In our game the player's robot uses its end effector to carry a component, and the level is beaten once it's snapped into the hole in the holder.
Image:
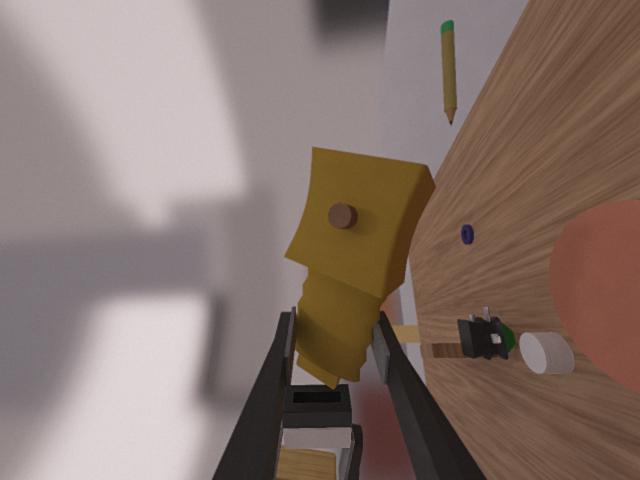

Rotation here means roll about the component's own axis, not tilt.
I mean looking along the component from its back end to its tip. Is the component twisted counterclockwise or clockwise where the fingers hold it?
clockwise

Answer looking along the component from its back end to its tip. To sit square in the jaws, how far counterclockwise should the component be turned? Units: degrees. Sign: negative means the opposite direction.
30.6
